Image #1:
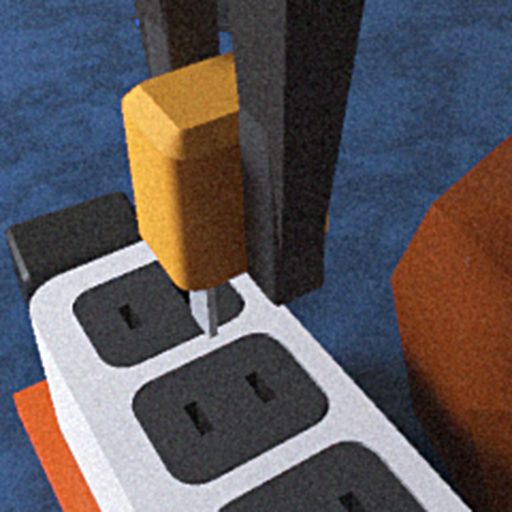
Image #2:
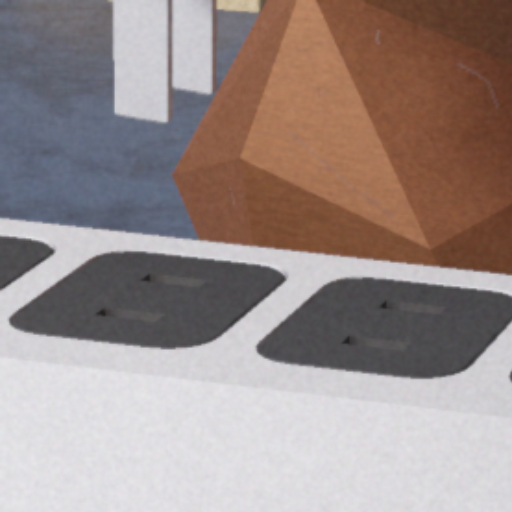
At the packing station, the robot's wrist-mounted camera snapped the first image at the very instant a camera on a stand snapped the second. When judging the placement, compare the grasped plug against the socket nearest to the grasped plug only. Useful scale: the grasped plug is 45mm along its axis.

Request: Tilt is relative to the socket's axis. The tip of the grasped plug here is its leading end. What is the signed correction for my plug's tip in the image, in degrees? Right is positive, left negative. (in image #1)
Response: 2°

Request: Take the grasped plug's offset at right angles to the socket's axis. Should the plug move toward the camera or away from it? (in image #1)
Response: away

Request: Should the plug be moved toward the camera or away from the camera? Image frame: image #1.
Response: away from the camera

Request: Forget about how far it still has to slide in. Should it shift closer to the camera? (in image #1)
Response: No

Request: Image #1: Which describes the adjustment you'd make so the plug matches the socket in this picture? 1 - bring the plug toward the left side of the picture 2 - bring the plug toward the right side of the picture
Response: 1

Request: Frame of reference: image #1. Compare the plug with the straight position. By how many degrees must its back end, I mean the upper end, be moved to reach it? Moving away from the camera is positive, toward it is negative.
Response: +4°
